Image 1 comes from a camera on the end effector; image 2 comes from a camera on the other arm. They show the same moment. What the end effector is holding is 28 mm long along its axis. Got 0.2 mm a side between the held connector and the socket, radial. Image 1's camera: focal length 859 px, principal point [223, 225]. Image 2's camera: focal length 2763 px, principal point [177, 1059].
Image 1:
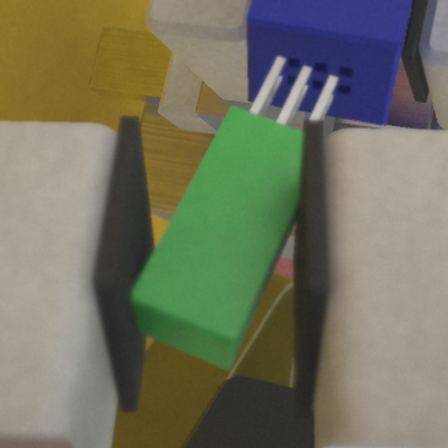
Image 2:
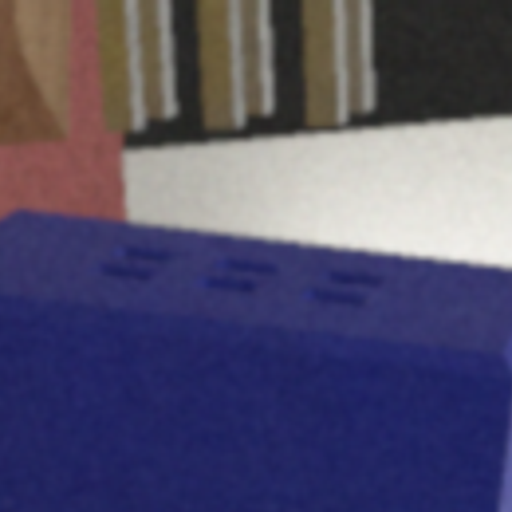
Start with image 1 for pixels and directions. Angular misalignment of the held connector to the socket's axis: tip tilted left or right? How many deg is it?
8° right
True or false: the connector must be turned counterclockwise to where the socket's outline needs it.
True
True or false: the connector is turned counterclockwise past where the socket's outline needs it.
False
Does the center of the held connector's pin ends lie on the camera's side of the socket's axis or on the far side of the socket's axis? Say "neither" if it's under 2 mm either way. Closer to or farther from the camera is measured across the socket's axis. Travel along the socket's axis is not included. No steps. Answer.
camera's side
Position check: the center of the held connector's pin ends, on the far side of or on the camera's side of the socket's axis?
camera's side
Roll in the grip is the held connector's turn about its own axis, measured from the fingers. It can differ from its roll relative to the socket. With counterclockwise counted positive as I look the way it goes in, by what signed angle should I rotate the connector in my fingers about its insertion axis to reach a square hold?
5°
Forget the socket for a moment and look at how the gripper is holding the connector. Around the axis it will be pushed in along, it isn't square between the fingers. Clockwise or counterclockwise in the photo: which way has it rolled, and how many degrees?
clockwise, 5 degrees
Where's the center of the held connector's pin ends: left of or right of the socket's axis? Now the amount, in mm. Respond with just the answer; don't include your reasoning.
1.2 mm left
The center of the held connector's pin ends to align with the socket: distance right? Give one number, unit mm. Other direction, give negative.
+1.2
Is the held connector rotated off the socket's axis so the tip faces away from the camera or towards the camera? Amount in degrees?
1° towards
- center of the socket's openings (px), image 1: [318, 77]
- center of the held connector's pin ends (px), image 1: [305, 78]
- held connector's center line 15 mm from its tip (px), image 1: [243, 205]
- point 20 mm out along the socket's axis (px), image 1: [272, 250]
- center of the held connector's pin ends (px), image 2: [239, 119]
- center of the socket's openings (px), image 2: [238, 274]
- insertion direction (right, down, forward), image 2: [-0.08, 0.89, 0.44]
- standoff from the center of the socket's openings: 3.1 mm
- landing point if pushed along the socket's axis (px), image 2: [228, 250]
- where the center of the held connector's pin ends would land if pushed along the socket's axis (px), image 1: [312, 54]
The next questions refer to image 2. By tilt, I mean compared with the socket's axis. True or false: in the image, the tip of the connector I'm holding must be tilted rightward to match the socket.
False
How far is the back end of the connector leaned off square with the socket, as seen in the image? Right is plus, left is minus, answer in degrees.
-8°
